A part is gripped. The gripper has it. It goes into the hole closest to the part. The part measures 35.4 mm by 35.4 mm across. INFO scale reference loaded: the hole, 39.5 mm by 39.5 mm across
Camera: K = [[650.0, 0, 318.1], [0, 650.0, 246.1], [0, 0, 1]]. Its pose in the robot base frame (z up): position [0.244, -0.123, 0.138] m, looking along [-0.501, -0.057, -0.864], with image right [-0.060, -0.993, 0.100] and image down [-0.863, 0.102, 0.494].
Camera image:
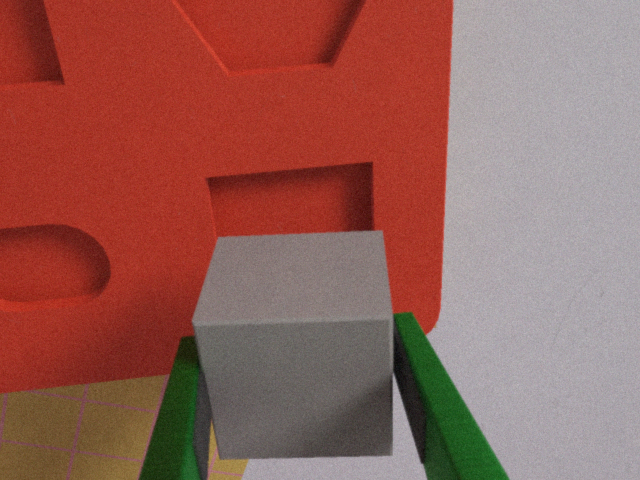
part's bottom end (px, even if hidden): (305, 299)
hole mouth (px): (296, 242)
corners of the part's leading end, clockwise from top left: (221, 237), (379, 231), (381, 354), (240, 359)
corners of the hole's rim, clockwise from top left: (204, 177), (373, 161), (375, 299), (227, 315)
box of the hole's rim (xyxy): [204, 161, 375, 315]
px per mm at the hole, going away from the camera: 3.5
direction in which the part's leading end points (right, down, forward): [0.02, -0.51, 0.86]
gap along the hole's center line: 17.9 mm
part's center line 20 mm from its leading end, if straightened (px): (313, 355)
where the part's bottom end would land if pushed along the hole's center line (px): (299, 259)

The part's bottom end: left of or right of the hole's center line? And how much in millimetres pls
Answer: 0.3 mm right

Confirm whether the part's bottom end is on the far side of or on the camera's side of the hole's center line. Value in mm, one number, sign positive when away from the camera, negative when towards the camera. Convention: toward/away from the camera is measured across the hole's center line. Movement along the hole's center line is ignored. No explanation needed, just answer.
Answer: 5.1

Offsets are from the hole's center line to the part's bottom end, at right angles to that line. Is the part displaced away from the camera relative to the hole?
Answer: Yes

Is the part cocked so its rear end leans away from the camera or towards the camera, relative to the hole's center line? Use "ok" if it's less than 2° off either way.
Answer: ok

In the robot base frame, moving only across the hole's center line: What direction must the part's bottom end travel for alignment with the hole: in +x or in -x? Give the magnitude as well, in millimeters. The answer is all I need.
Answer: 5.0 mm +x

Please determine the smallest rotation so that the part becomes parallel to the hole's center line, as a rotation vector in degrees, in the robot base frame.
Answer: [7, 1, 0]

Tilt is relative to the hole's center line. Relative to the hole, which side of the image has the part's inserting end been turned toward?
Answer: Right

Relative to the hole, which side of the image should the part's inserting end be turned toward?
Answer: Left

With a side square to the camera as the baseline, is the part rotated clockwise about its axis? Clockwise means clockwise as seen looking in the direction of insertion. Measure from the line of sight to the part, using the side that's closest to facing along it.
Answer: no
